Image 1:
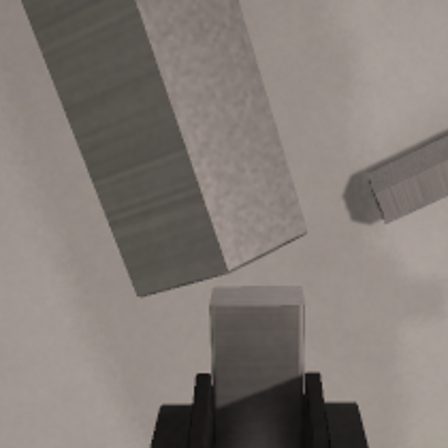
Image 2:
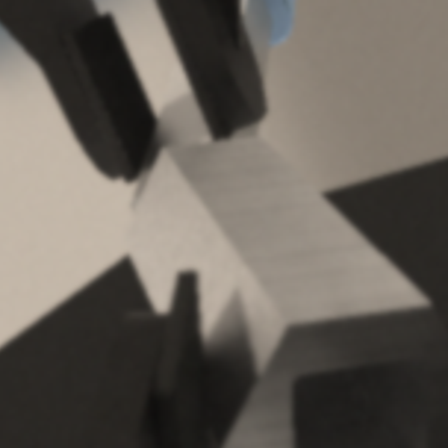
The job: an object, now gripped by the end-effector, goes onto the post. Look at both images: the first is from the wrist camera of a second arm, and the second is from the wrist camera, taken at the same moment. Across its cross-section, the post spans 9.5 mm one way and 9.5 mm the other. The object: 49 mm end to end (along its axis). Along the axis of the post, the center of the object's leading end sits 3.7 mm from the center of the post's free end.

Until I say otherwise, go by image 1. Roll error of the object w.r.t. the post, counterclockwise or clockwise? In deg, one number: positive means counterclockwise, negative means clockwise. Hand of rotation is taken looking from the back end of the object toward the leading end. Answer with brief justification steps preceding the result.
Across its leading end, its midline runs from [140, 281] to [302, 235]
Matched to the post, that would run from [131, 290] to [307, 228]
So it's rolled about 21° clockwise
So: -21
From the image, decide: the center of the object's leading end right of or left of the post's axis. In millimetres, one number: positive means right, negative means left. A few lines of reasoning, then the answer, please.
Leading end at [217, 260], post at [257, 295]
Gap along the axis ≈ 3.7 mm
Pushed straight on, it lands at [218, 296]
Its miss has a component of 38.6 px left
Scale that way ≈ 9.74 px/mm
Offset = 38.6 / 9.74 = 4.0 mm
So: -4.0
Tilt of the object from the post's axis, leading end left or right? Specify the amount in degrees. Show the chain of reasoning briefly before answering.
Leading end at [217, 260]
20 mm back along its center line: [144, 48]
If it were straight, that would be at [211, 34]
The difference has a component of 67.6 px left
At about 10.95 px/mm, that's 67.6 / 10.95 = 6.2 mm
Its back end leans asin(6.2 / 20) = 18° that way, so its leading end points right
So: Right, 18°
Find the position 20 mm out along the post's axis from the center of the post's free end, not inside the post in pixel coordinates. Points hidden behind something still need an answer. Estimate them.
[255, 78]
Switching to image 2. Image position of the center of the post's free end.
[187, 224]
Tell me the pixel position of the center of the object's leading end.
[217, 225]
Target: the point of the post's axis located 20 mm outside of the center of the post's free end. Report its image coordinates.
[166, 315]
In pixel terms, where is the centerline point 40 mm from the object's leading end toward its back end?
[326, 380]
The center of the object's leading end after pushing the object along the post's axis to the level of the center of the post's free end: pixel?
[220, 210]
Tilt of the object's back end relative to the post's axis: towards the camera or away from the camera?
Towards
